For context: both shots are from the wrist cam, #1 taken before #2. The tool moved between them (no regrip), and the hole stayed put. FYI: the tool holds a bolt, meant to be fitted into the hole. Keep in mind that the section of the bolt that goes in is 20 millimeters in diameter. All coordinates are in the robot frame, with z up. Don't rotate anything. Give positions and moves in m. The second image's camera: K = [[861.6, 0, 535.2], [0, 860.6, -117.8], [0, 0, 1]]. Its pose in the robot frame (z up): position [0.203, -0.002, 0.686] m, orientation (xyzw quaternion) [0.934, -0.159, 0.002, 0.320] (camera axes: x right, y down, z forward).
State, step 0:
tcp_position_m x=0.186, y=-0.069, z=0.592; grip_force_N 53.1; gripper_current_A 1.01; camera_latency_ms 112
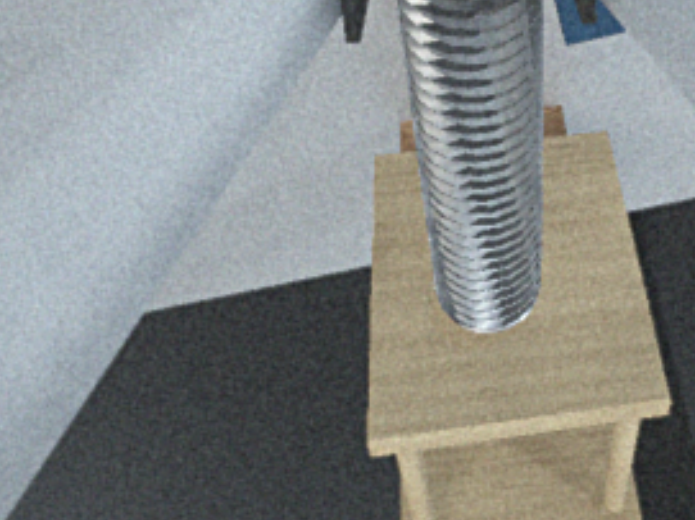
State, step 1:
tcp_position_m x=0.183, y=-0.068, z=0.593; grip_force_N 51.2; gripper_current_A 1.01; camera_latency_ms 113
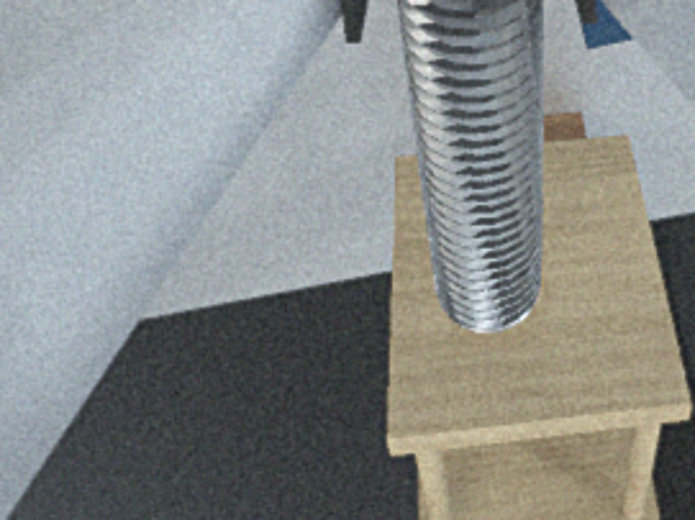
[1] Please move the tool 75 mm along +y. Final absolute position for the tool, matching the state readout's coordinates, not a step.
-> x=0.183, y=0.007, z=0.593

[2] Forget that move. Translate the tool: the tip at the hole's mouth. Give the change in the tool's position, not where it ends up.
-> x=-0.003, y=-0.015, z=-0.005
